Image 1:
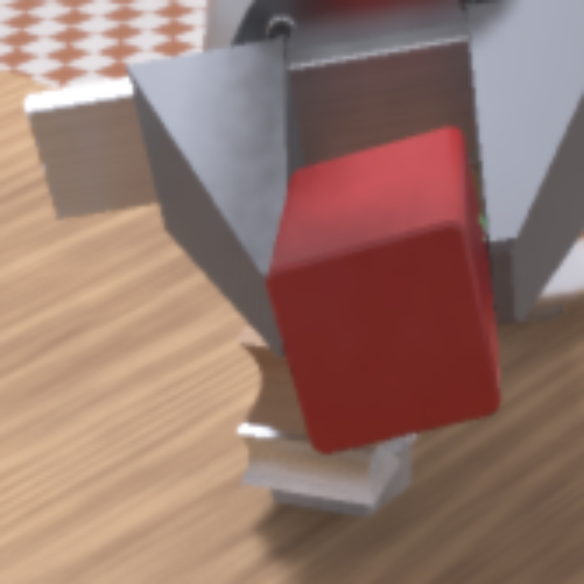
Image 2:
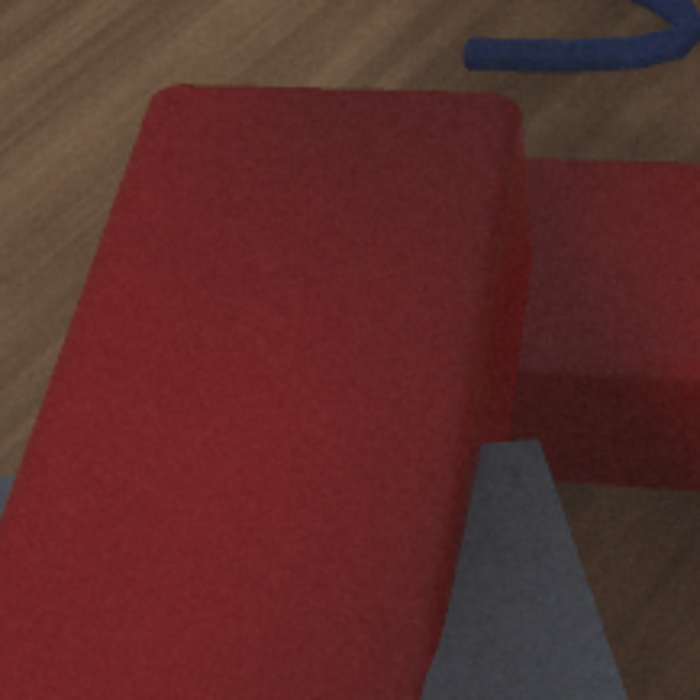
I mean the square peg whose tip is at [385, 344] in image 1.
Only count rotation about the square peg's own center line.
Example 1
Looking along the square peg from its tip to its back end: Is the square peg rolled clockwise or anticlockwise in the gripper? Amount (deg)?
7° anticlockwise
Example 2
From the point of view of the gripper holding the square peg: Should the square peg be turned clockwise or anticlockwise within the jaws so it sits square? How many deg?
7° anticlockwise
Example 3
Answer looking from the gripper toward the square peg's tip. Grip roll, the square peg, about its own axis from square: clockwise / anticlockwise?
Clockwise
